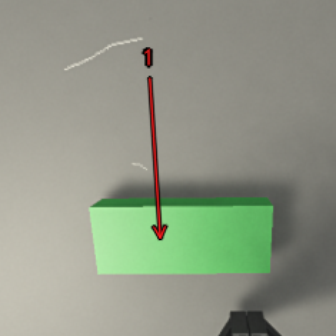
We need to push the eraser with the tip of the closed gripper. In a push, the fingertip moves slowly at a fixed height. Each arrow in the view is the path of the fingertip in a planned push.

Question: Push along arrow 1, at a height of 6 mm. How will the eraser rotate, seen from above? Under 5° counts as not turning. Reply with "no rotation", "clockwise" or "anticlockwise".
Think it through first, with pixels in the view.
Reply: The push goes from (149, 78) to (160, 238).
In the view, it goes mostly down.
The center of mass is at (184, 235).
The push's line passes left of the center of mass.
Pushing down, left of the center of mass, turns it counterclockwise.
Answer: anticlockwise
